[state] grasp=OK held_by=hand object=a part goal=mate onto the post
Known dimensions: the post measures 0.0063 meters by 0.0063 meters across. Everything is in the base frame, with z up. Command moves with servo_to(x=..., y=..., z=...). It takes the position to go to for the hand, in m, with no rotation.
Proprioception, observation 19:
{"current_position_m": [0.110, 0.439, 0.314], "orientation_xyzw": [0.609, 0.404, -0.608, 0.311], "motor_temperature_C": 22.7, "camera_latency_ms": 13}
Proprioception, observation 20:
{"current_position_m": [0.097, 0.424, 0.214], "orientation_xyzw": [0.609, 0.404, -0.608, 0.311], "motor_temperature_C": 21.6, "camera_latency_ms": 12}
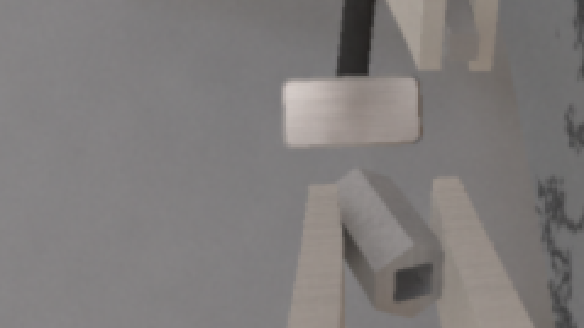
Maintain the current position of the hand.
servo_to(x=0.097, y=0.424, z=0.214)
